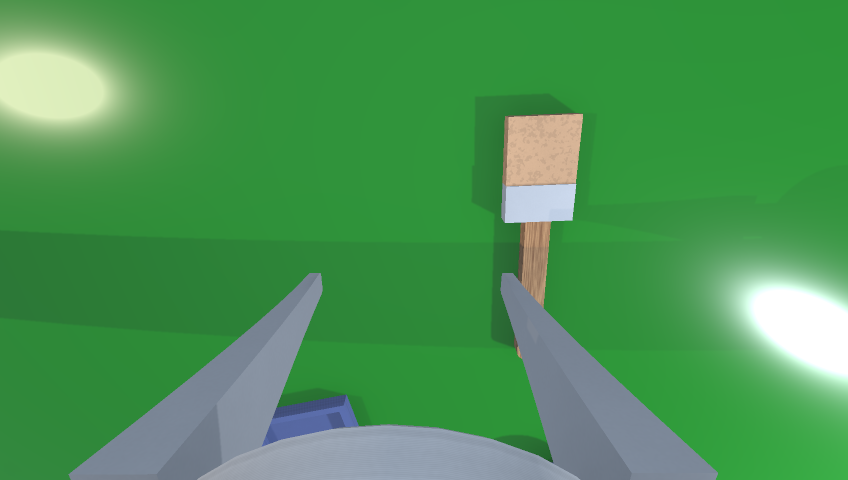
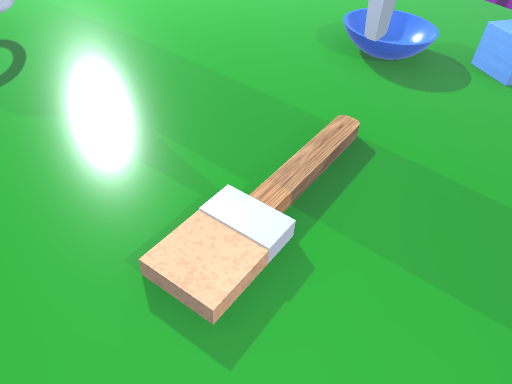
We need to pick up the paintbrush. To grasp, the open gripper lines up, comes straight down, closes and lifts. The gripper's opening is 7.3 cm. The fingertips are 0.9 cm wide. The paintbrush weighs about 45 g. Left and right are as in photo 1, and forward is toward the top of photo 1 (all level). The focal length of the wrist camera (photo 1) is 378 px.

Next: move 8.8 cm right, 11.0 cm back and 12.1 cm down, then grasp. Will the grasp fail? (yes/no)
no

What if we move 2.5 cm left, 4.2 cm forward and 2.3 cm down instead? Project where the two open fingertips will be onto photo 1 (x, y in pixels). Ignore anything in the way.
(265, 167) and (439, 167)

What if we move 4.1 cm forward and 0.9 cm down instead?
(317, 176) and (504, 177)

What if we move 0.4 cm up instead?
(319, 286) and (503, 286)

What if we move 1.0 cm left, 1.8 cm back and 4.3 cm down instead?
(325, 274) and (463, 274)
